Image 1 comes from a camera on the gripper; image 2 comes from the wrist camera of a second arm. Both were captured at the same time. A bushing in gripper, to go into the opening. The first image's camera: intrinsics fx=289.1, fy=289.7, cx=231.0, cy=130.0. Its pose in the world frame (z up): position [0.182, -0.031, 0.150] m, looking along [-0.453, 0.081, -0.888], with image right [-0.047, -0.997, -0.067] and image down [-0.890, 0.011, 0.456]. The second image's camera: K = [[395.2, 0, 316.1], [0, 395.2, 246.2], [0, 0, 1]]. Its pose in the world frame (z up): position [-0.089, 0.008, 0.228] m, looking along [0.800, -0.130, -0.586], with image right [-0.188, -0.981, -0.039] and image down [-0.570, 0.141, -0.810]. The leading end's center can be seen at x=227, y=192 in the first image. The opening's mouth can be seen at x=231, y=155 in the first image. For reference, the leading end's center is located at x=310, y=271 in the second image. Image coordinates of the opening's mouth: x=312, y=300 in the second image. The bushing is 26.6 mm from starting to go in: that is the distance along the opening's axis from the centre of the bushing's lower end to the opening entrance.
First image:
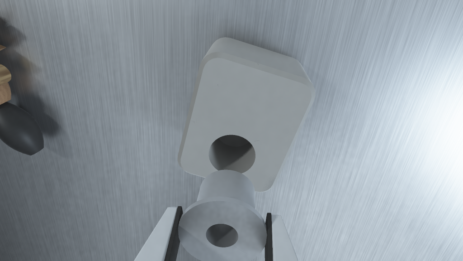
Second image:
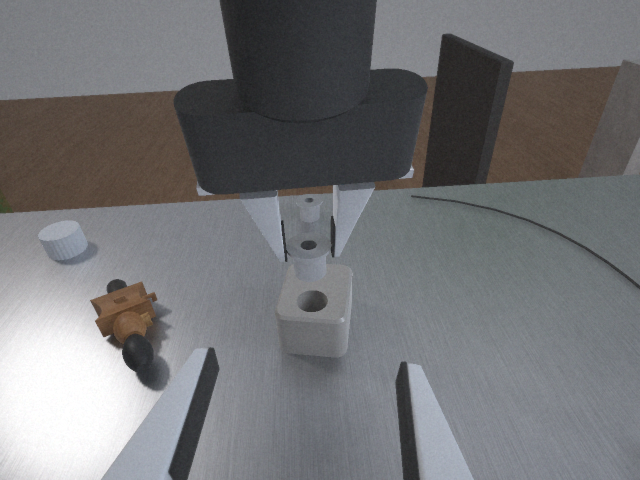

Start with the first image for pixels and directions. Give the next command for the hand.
It's lined up and straight, so slide it straight in.
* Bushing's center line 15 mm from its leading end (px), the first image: x=223, y=221
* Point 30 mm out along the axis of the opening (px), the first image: x=226, y=198
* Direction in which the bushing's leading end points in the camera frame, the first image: [0.07, -0.46, 0.89]
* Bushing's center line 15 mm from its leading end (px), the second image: x=309, y=253
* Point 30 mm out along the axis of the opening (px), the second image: x=310, y=267
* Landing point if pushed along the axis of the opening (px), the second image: x=312, y=300
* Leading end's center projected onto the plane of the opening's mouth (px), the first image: x=231, y=155

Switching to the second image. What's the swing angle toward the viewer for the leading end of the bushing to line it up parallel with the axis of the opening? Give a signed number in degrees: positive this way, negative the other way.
0

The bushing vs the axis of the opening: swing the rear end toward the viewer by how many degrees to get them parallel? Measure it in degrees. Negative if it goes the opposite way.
0
